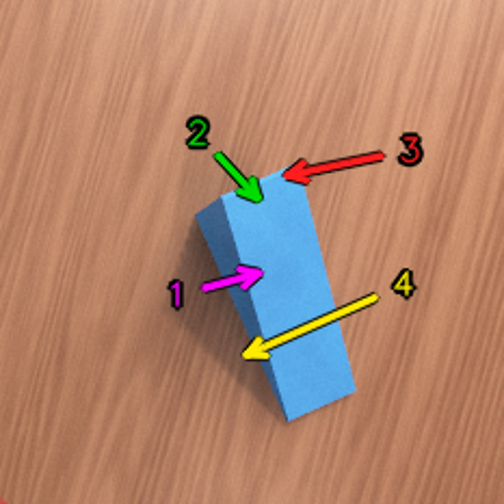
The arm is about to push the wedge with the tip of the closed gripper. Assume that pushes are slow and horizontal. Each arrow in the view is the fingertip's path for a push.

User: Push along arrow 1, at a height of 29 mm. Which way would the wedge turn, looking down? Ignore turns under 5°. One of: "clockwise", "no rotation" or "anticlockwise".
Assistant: no rotation
